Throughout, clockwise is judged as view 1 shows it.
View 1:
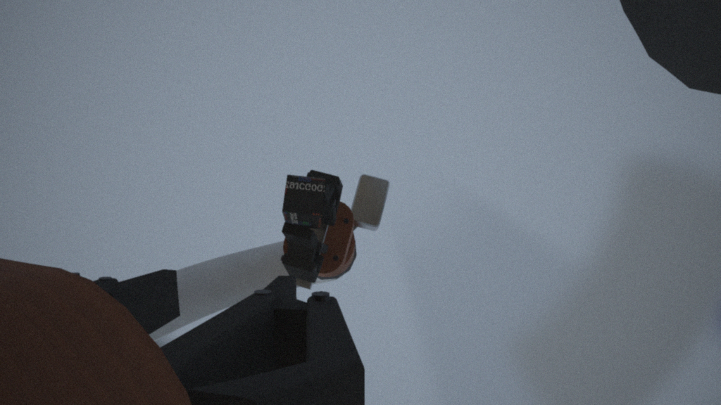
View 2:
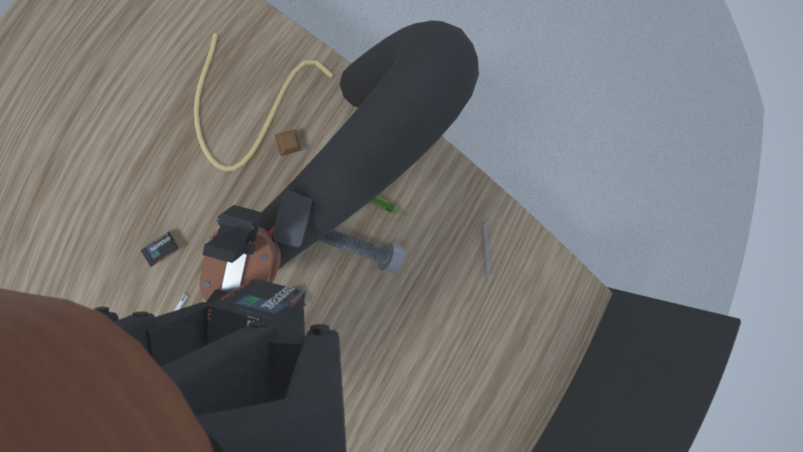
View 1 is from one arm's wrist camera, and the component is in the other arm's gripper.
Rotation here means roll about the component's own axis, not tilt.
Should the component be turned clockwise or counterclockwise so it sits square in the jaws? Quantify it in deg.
clockwise, 11°
